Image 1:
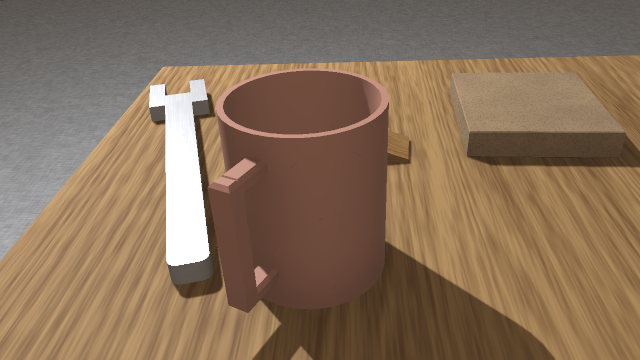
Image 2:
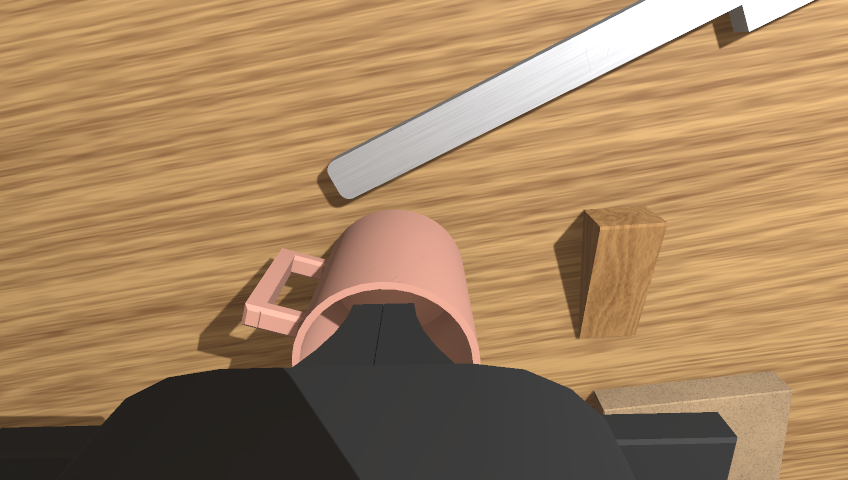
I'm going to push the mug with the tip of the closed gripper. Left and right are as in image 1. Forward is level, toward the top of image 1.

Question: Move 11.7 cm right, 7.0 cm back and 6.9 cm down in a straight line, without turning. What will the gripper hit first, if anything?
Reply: Nothing
